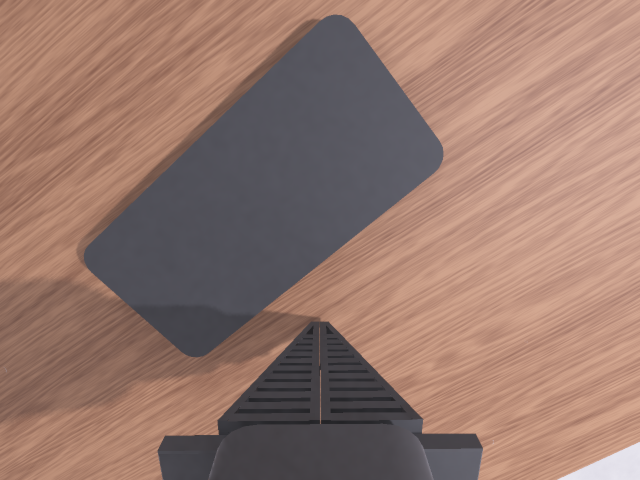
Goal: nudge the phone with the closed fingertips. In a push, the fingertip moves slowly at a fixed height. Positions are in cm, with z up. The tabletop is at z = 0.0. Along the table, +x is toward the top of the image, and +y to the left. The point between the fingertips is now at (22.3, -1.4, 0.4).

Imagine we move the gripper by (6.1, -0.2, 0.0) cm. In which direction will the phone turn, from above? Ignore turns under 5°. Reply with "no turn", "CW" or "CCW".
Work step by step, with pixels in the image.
The push goes from (319, 326) to (324, 200).
In the image, it goes mostly up.
The center of mass is at (257, 207).
The push's line passes right of the center of mass.
Pushing up, right of the center of mass, turns it counterclockwise.
Answer: CCW
